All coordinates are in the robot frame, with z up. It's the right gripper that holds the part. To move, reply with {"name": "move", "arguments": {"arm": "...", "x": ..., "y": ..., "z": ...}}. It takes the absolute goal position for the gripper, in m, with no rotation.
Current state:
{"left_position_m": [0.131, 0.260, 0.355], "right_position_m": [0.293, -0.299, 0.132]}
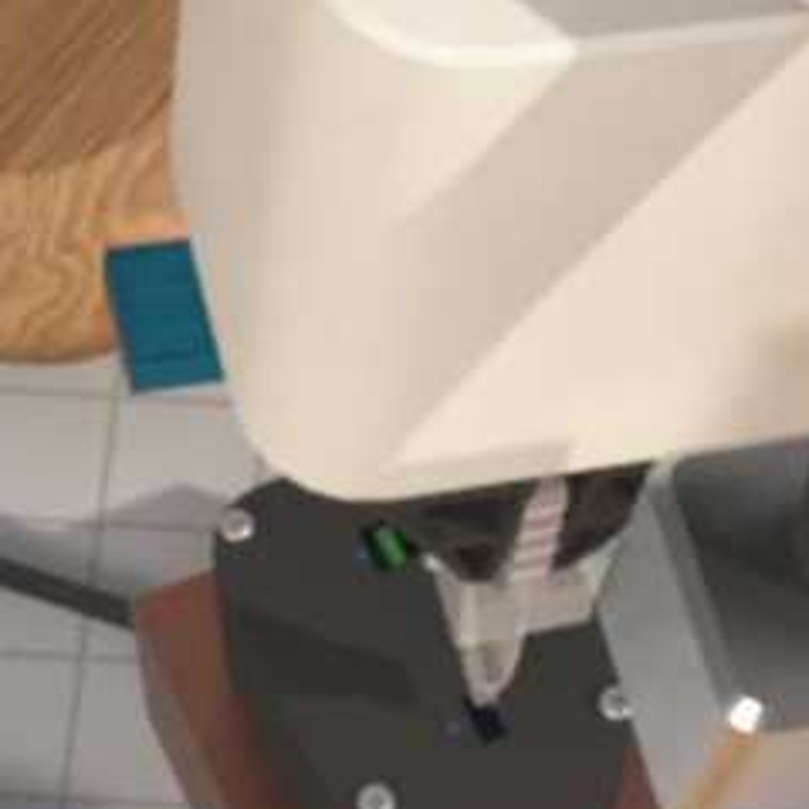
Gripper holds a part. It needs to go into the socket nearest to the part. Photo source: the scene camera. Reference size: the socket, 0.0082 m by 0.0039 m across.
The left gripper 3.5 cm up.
{"name": "move", "arguments": {"arm": "left", "x": 0.131, "y": 0.260, "z": 0.390}}
